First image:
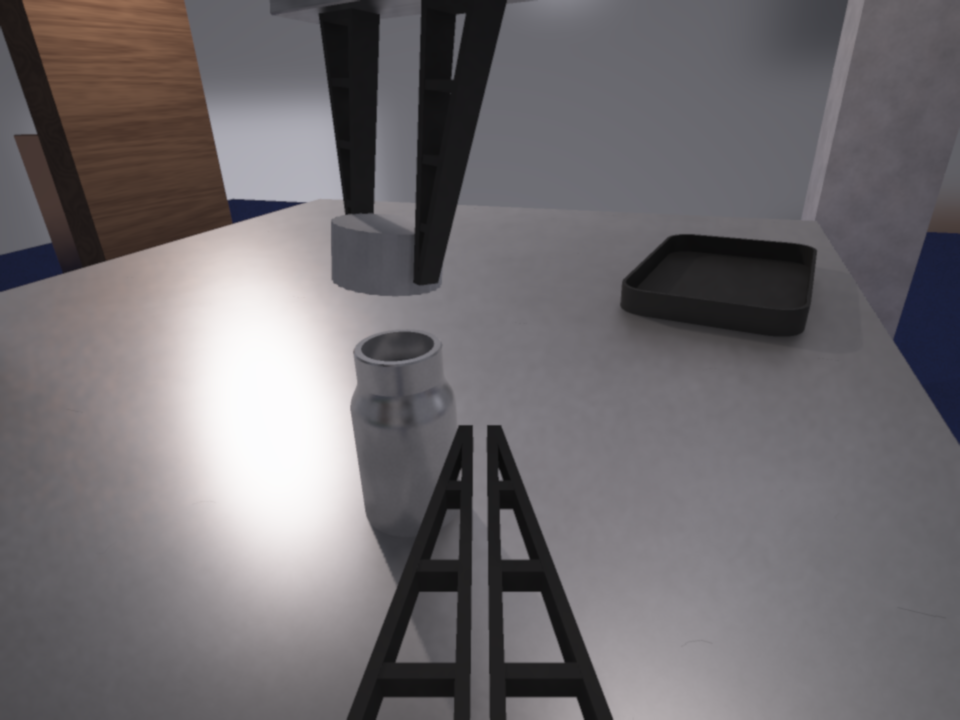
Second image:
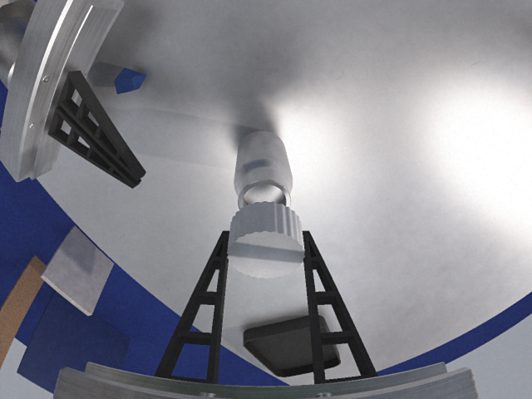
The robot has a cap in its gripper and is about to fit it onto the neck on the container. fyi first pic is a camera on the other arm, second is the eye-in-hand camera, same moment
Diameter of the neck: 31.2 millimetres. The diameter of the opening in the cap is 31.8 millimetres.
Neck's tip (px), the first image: [397, 345]
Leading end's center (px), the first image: [387, 280]
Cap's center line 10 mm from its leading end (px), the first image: [388, 250]
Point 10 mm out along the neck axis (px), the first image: [395, 319]
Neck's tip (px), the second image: [264, 203]
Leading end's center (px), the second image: [265, 227]
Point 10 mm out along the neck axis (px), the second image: [265, 213]
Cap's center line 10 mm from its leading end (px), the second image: [265, 242]
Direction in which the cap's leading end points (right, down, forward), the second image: [0.00, -0.65, 0.76]
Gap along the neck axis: 24 mm
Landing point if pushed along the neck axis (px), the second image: [264, 201]
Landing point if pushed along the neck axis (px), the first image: [394, 346]
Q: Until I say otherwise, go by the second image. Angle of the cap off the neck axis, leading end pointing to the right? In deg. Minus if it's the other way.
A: +2.3
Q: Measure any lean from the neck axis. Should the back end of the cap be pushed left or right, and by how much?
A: Right, 2.3°
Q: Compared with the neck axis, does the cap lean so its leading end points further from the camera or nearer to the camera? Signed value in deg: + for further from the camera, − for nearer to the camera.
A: -6.9
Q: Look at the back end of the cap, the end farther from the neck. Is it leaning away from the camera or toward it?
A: Away
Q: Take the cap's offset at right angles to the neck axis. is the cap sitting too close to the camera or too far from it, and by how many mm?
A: too close to the camera, 2 mm
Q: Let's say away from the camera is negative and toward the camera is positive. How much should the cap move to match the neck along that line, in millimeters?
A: -2 mm
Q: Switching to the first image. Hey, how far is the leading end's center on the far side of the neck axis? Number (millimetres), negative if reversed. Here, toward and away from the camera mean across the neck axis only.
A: -1
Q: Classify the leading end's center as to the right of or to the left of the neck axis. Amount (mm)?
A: 1 mm left
